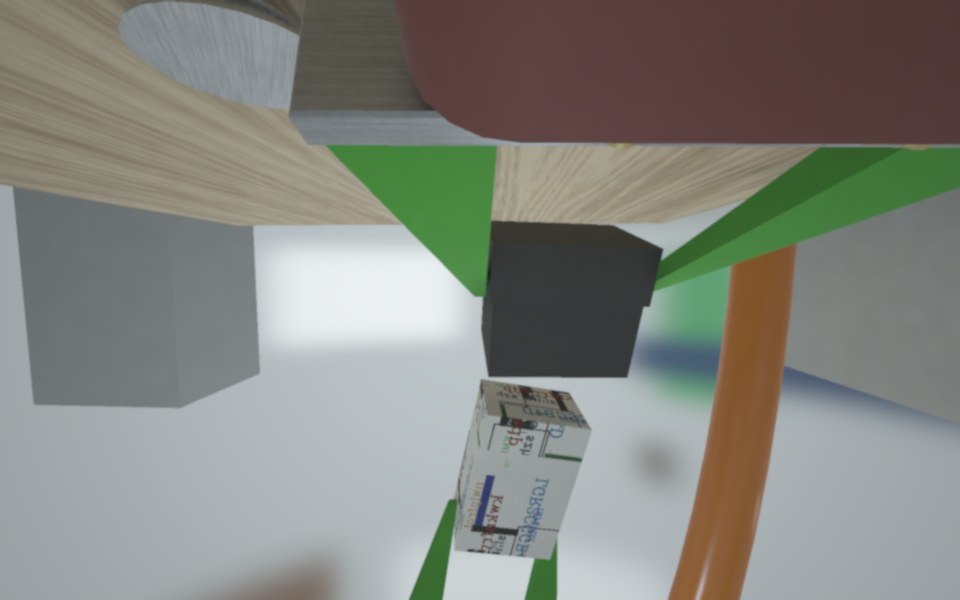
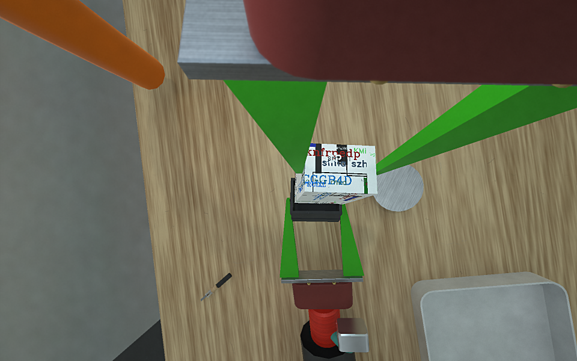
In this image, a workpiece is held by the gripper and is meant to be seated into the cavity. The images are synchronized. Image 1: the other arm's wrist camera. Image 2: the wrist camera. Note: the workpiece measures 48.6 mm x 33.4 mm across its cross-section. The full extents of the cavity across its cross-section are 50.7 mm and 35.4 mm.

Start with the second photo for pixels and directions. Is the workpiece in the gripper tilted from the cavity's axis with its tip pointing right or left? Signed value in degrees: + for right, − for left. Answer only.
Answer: -9
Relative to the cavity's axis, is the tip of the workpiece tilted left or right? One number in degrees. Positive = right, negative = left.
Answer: -9
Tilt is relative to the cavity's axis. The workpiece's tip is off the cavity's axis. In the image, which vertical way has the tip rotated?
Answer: Up
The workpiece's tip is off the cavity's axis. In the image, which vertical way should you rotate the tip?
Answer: Down
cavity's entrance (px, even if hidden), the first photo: [546, 352]
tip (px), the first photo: [532, 402]
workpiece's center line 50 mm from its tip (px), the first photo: [509, 486]
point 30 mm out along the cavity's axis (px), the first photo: [539, 406]
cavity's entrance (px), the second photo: [315, 195]
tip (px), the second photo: [319, 186]
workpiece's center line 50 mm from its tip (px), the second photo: [331, 176]
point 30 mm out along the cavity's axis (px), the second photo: [315, 187]
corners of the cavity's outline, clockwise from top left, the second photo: [293, 180], [337, 180], [339, 211], [292, 210]
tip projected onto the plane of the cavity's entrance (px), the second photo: [318, 194]
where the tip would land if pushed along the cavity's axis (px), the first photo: [539, 350]
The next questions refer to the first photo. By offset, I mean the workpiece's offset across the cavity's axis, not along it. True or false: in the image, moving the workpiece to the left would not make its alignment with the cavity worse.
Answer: False
